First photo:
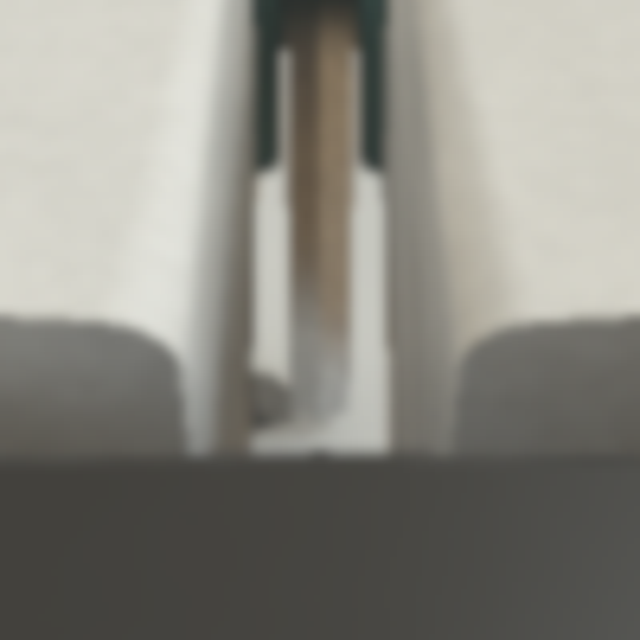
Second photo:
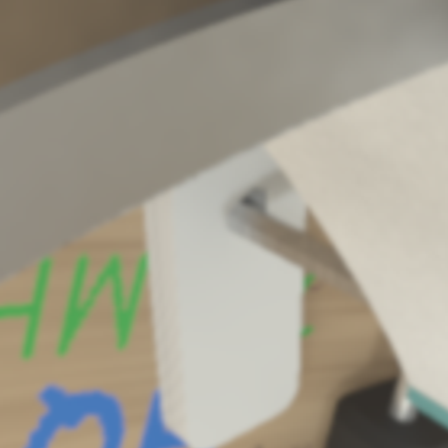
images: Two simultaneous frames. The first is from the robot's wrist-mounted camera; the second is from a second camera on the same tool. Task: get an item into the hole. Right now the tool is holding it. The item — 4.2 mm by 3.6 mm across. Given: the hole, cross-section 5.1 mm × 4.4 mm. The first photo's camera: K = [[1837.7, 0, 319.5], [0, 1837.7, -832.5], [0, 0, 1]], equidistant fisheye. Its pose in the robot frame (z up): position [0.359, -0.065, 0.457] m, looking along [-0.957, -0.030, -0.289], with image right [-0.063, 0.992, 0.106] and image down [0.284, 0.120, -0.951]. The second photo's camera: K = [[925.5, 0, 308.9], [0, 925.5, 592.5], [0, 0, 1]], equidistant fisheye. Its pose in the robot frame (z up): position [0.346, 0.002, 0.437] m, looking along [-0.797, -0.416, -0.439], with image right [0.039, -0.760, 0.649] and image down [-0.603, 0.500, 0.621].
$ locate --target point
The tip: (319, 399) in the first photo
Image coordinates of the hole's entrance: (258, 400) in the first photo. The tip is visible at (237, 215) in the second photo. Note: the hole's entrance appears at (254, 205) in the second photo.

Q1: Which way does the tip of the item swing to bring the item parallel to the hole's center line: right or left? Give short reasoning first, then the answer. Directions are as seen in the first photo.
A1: Tip at (319, 399)
30 mm back along its center line: (319, 74)
If it were straight, that would be at (381, 82)
The difference has a component of 62.0 px left
At about 19.32 px/mm, that's 62.0 / 19.32 = 3.2 mm
Its tail end leans asin(3.2 / 30) = 6° that way, so its tip points right
Answer: left

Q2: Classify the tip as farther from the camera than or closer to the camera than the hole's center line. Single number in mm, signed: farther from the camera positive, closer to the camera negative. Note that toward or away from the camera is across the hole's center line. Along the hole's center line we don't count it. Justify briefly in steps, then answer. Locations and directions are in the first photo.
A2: The first photo: tip at (319, 399), hole at (258, 400)
The second photo: tip at (237, 215), hole at (254, 205)
Let g be the gap along the axis, d the offset away from the first photo's camera, and s the offset to the right in the first photo
s ≈ 3.7 mm
In the first photo it looks 0.6 mm out along the axis: 0.57 g + 0.82 d - 0.02 s = 0.6
In the second photo it looks 2.2 mm across the axis (down is positive): 0.78 d + 0.62 s = 2.2
Solving: g = 1.4 mm, d = -0.1 mm
Answer: -0.1

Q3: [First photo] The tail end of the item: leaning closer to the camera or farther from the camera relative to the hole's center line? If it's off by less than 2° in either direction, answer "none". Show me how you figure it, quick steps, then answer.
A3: If it were straight, the item would be seen about 35° from end-on
It's seen about 35° from end-on
Its tail end leans 35 - 35 = 0°
Answer: none

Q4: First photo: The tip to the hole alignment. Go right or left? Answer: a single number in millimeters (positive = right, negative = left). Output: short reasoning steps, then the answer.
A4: Tip at (319, 399), hole at (258, 400)
Gap along the axis ≈ 1.4 mm
Pushed straight in, it lands at (317, 411)
Its miss has a component of 60.0 px right
Scale that way ≈ 16.09 px/mm
Offset = 60.0 / 16.09 = 3.7 mm
Answer: -3.7
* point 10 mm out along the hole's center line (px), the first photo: (273, 309)
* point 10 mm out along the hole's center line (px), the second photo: (306, 236)
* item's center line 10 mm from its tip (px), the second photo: (296, 246)
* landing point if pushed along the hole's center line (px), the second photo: (230, 211)
